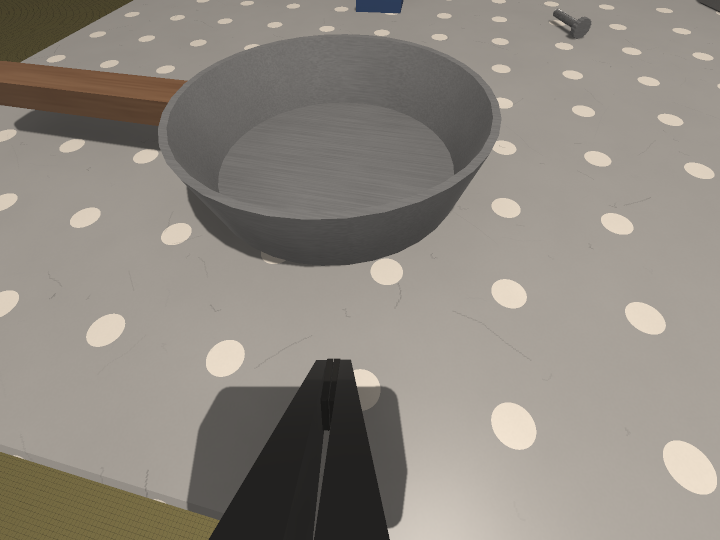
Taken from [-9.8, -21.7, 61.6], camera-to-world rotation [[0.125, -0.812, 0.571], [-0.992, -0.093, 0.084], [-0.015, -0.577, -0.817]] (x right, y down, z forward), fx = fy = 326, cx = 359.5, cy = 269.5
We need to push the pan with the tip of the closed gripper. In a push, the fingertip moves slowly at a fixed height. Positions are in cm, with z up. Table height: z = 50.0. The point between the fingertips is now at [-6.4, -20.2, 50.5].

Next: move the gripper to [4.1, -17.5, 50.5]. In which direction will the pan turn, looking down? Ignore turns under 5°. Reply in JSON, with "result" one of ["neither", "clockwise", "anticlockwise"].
{"result": "neither"}
